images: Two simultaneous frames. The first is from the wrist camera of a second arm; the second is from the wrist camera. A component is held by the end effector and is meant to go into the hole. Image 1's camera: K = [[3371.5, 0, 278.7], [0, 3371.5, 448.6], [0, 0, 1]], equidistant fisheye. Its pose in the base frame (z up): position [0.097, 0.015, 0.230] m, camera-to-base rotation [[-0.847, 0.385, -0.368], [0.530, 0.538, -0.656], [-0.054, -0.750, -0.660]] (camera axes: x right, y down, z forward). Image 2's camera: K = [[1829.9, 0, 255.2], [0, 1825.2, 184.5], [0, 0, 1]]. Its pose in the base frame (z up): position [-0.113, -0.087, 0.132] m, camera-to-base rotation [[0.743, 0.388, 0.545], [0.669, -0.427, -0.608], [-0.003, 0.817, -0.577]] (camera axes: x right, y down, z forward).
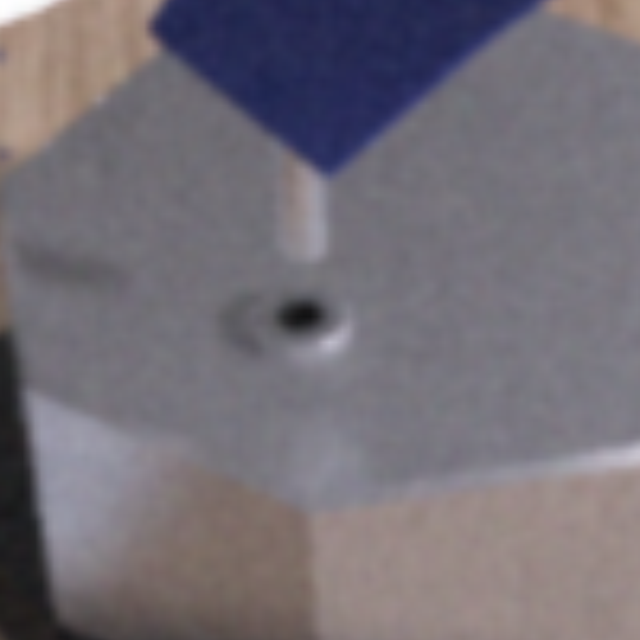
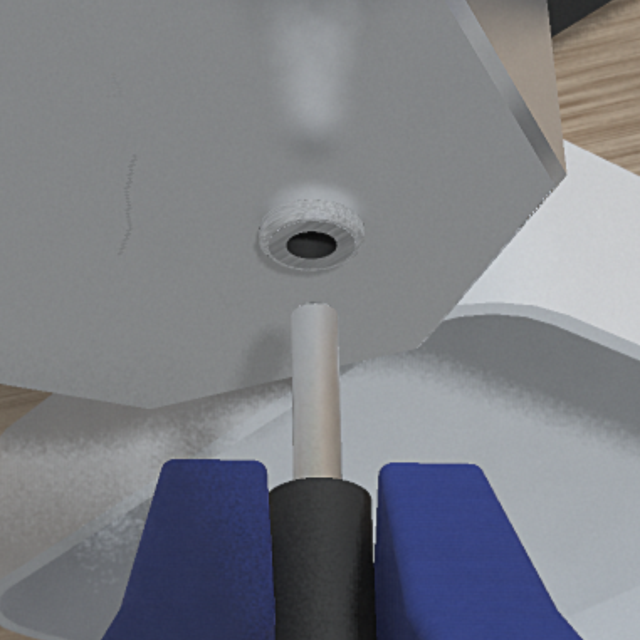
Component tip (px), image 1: [303, 253]
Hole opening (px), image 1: [299, 315]
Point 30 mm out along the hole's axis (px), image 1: [281, 35]
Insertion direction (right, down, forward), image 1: [0.05, 0.75, 0.66]
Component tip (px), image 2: [314, 309]
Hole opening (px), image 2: [311, 245]
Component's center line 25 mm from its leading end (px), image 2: [319, 582]
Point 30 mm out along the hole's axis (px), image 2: [317, 560]
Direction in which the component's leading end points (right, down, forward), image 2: [0.00, -0.82, 0.58]
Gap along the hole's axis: 0.72 cm
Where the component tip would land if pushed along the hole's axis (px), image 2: [313, 240]
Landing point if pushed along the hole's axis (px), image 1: [307, 318]
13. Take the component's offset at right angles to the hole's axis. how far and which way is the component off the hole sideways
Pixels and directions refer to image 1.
0.7 mm right
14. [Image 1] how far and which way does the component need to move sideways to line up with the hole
0.7 mm left
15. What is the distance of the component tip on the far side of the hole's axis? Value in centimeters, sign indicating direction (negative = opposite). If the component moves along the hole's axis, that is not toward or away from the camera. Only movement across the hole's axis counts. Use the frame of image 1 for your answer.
-0.04
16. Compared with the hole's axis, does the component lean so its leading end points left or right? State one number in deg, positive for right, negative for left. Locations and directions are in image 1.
0
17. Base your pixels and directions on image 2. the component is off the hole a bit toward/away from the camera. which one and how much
toward, 0.7 mm
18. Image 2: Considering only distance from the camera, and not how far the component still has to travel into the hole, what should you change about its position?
Move it farther from the camera
